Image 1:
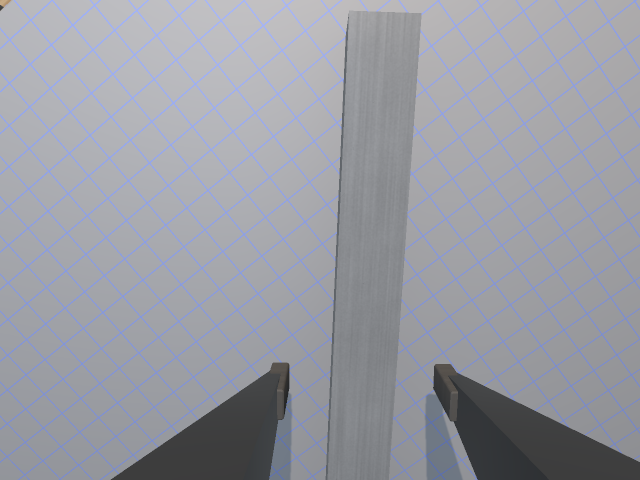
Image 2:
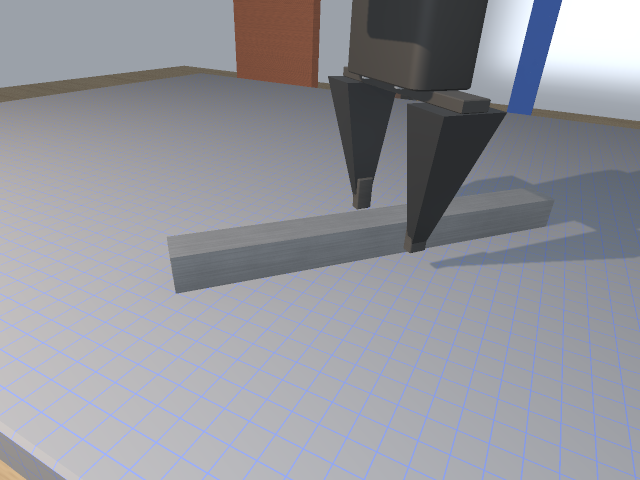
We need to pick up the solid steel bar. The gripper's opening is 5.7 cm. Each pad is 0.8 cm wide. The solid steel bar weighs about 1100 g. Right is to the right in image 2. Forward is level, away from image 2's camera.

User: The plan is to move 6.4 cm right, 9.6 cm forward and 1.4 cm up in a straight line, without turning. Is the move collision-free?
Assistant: No
